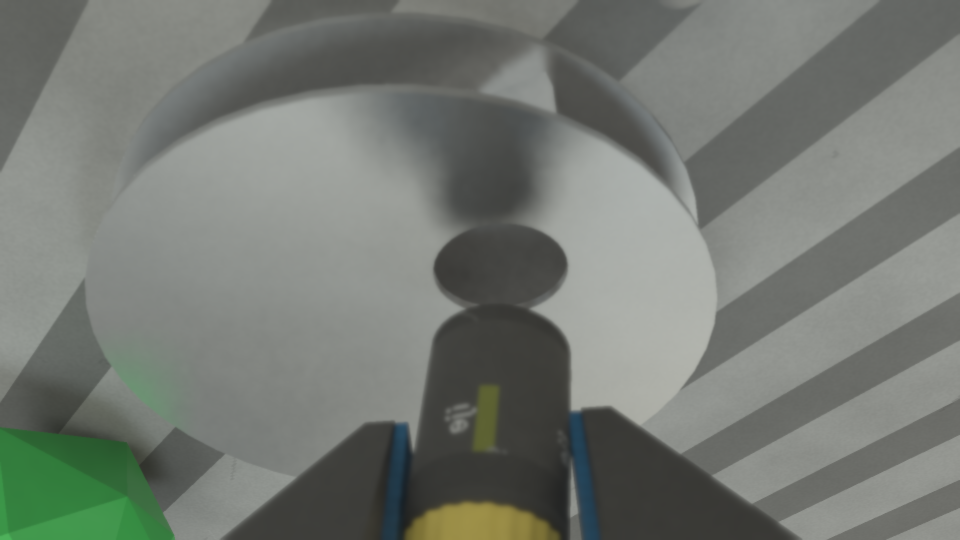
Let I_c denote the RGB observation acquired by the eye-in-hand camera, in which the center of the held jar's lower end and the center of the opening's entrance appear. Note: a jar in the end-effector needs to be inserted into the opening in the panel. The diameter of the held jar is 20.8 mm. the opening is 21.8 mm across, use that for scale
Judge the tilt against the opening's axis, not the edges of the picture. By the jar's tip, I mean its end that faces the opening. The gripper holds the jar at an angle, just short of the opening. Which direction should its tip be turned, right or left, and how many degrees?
Left, 6 degrees
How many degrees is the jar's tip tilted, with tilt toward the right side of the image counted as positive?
6°
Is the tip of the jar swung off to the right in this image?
Yes.
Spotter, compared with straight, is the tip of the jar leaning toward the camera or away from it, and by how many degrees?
Away from the camera, 7°
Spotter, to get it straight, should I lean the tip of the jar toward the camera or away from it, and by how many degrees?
Toward the camera, 7°
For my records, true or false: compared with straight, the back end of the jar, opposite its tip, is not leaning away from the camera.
True
